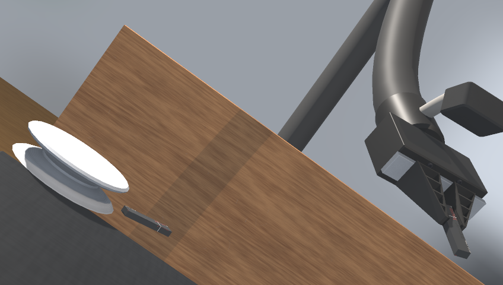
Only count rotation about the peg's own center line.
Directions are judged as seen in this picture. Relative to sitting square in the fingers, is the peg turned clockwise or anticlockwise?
anticlockwise
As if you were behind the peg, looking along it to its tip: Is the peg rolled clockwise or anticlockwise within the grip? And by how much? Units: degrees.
13° clockwise
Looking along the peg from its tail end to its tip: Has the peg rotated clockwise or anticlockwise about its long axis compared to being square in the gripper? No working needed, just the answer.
clockwise
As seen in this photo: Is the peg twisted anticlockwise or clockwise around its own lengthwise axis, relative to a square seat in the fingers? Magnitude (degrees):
13° anticlockwise
